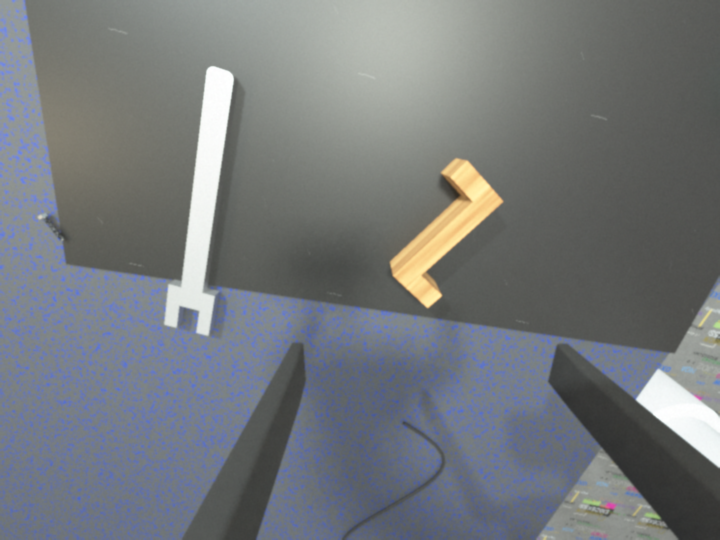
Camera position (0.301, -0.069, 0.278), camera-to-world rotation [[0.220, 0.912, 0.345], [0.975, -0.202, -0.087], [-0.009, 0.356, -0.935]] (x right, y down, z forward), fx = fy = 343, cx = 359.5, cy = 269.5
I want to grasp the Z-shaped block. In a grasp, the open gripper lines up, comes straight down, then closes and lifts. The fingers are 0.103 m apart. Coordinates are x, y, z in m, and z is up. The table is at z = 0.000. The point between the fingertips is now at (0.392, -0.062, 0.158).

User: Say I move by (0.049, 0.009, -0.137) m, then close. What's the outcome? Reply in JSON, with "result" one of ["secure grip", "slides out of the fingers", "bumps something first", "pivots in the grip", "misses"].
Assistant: {"result": "slides out of the fingers"}

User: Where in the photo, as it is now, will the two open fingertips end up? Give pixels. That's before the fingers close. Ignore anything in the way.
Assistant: (357, 309) and (480, 310)

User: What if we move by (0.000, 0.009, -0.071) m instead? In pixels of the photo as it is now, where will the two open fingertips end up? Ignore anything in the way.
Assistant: (337, 289) and (506, 289)

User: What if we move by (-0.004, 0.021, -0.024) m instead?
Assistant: (353, 317) and (571, 318)
